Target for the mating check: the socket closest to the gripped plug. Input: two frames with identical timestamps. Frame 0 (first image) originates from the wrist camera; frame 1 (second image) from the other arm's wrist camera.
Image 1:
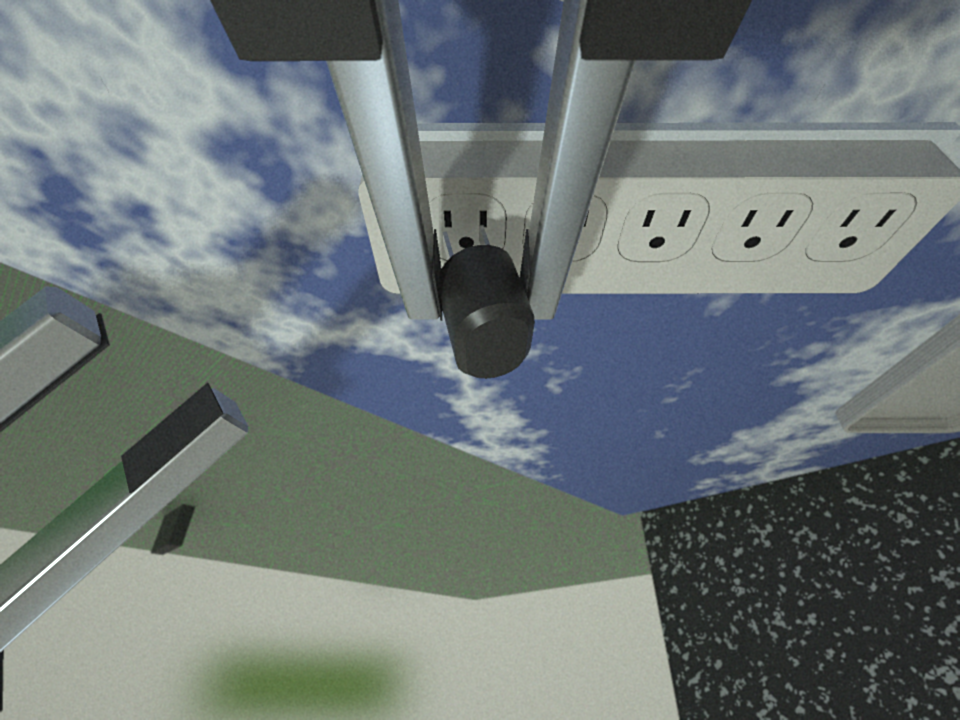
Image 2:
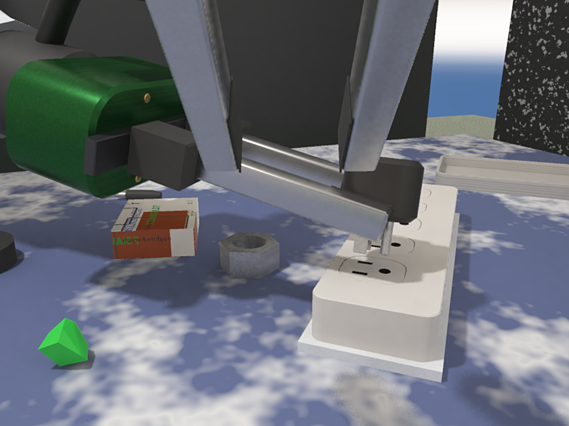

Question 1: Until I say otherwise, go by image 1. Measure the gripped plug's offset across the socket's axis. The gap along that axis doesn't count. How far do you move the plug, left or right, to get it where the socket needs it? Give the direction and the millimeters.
0.8 mm right
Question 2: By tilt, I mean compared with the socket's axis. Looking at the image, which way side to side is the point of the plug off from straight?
Left
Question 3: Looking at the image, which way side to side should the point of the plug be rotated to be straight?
Right
